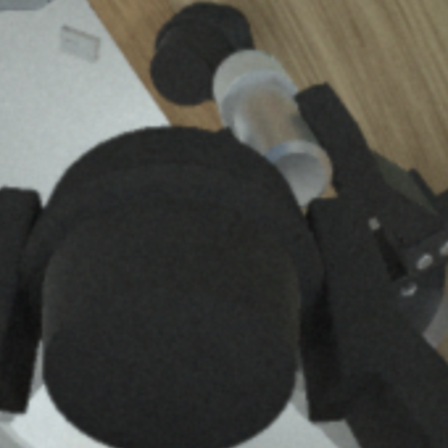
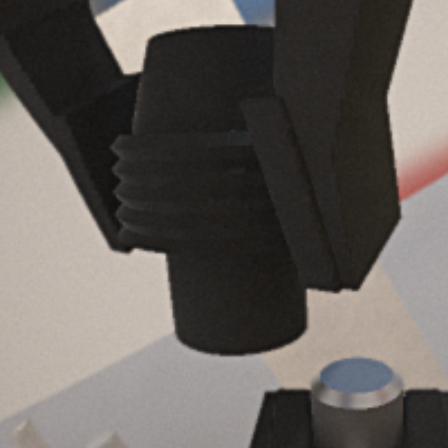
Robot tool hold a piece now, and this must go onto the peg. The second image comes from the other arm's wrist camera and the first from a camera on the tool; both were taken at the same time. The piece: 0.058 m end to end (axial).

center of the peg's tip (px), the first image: (294, 180)
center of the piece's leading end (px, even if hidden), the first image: (174, 194)
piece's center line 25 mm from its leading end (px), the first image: (172, 255)
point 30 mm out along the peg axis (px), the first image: (328, 251)
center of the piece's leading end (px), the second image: (241, 327)
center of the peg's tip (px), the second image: (356, 374)
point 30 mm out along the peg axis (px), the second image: (352, 219)
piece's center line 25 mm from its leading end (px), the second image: (231, 209)
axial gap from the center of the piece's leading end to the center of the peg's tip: 4.5 mm
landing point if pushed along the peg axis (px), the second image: (243, 347)
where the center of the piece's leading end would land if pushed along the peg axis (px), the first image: (174, 184)
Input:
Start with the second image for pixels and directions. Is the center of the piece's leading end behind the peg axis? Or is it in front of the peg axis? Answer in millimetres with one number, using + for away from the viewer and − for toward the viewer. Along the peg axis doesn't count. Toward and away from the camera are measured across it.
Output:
14.2
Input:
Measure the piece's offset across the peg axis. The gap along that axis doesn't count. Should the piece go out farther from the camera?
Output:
No
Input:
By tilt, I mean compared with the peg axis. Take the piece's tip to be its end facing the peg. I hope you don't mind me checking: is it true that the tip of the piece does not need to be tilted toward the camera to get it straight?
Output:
Yes
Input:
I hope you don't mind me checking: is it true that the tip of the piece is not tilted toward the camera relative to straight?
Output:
No
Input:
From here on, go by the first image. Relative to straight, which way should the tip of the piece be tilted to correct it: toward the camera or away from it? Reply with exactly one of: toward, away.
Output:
toward
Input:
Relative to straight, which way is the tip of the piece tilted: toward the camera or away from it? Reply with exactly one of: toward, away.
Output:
away
